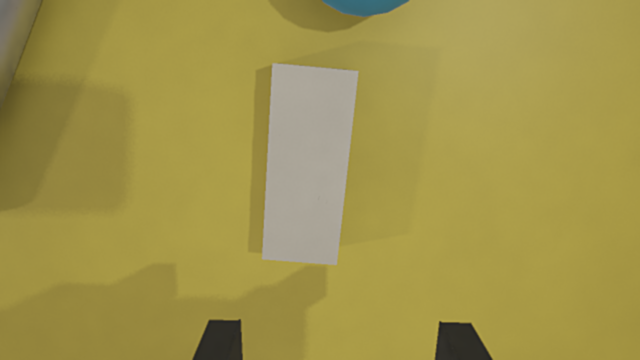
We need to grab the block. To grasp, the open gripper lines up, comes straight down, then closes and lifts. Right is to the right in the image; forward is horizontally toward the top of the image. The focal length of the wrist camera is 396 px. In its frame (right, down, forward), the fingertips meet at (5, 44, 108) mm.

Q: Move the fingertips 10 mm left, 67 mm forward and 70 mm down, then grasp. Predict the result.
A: It's held firmly, and lifts cleanly.

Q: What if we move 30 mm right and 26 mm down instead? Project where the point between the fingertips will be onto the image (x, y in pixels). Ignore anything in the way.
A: (423, 288)

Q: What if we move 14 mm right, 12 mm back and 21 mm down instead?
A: (378, 329)
